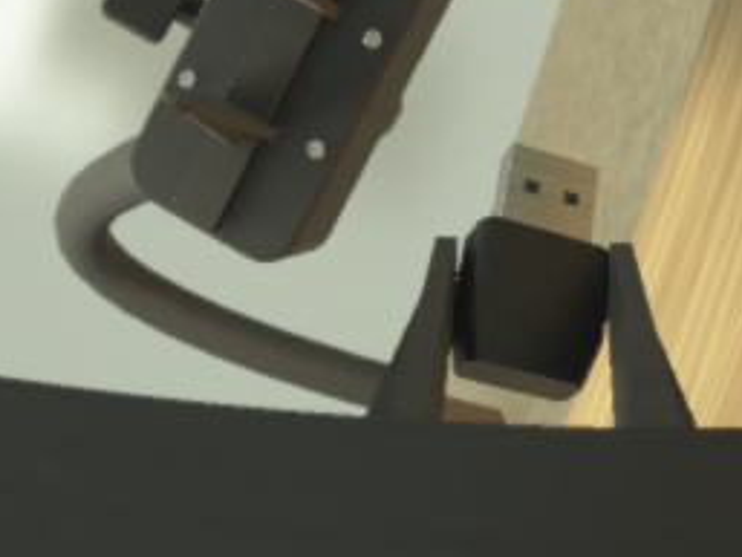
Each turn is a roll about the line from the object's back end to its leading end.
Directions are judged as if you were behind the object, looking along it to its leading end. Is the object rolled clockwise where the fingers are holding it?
Yes
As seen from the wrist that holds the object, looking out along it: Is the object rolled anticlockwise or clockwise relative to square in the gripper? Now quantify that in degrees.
Clockwise, 18.4°
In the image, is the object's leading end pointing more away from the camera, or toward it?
Away
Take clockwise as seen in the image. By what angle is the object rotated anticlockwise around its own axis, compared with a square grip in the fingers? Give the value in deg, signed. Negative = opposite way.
-18.4
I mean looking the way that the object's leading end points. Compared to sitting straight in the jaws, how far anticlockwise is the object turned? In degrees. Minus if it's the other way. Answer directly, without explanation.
-18.4
